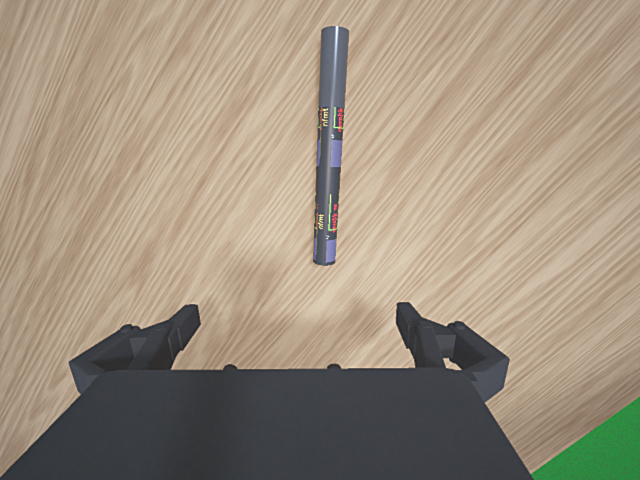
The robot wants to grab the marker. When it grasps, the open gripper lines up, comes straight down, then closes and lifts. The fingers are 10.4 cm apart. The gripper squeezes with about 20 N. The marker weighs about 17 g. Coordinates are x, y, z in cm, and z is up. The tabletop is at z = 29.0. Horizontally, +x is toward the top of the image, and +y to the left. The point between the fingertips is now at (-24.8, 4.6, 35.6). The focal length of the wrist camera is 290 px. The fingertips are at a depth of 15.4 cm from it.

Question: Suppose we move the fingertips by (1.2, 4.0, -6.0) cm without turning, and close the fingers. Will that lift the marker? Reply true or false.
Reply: false
